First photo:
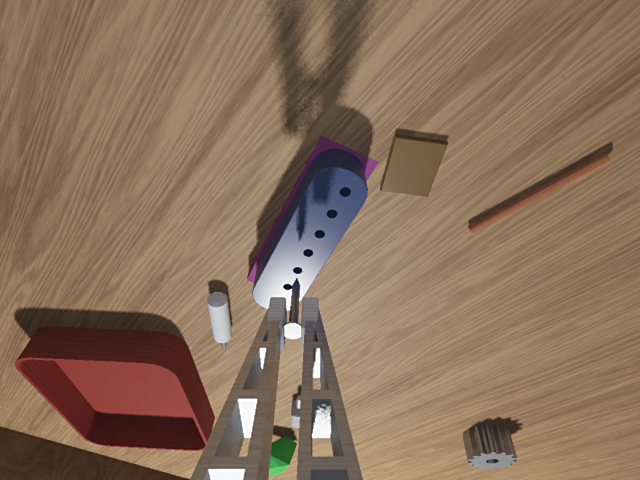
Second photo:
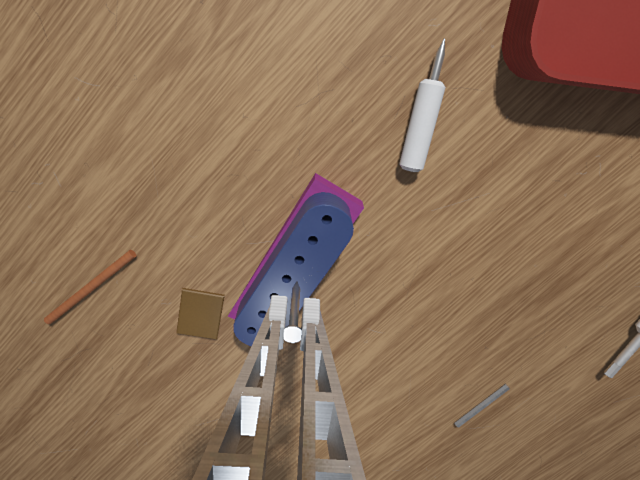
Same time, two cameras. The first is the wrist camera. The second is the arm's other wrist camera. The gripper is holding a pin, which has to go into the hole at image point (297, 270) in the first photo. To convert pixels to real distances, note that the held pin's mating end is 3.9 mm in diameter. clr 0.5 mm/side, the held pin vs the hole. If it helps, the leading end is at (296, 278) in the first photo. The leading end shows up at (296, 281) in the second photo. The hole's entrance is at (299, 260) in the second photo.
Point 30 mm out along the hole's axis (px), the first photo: (294, 315)
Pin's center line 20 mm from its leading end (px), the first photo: (294, 305)
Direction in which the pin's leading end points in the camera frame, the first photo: [0.00, -0.52, 0.85]
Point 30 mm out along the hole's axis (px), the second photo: (297, 293)
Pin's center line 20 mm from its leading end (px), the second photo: (294, 309)
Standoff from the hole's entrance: 12 mm
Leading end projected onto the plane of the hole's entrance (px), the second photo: (297, 269)
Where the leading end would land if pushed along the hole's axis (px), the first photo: (298, 262)

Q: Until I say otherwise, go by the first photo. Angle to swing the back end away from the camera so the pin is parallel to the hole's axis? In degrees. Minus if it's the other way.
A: 5.8

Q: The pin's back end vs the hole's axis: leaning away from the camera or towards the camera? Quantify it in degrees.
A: 5.8° towards

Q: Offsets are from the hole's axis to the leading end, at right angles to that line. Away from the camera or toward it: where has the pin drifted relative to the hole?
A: Toward it

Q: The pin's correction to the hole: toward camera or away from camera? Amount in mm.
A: Away from camera, 5 mm.
